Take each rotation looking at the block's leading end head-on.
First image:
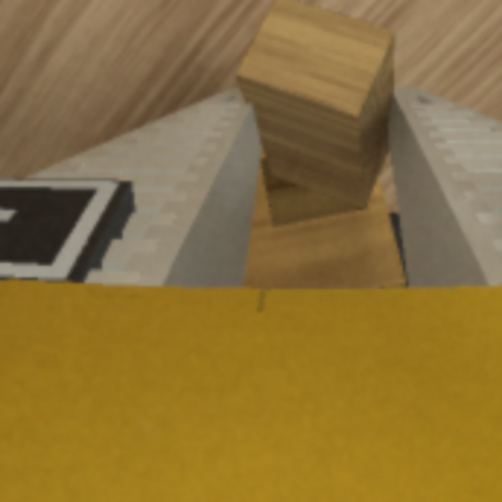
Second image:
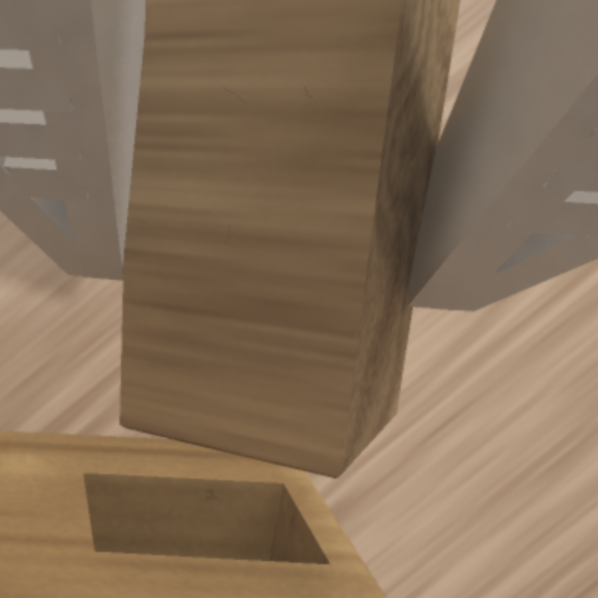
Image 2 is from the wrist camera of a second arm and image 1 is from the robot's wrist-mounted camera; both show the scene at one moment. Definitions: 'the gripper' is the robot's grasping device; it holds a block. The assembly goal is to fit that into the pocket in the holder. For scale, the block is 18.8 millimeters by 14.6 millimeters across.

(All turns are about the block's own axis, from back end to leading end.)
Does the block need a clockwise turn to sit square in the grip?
yes
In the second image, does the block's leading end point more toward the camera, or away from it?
away
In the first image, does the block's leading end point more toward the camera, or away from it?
away
